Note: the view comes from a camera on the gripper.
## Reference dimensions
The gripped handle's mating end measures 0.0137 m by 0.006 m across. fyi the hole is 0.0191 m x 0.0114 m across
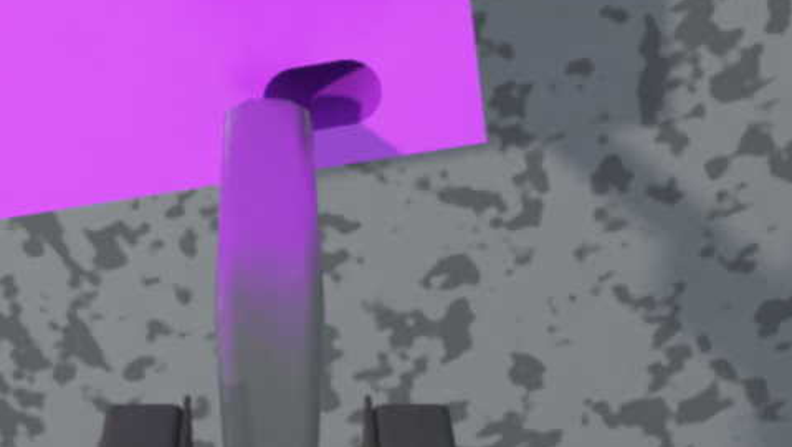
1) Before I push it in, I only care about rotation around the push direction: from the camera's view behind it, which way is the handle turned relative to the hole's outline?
Clockwise

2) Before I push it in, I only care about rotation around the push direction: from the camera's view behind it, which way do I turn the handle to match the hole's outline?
Counterclockwise

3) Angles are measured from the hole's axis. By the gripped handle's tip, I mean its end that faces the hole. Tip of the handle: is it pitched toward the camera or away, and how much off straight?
Toward, 6°

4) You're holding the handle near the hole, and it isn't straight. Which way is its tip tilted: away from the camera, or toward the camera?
toward

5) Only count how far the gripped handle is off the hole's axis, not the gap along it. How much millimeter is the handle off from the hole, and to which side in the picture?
8.6 mm to the left

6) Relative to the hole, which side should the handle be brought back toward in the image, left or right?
Right

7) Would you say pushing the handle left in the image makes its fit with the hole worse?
Yes
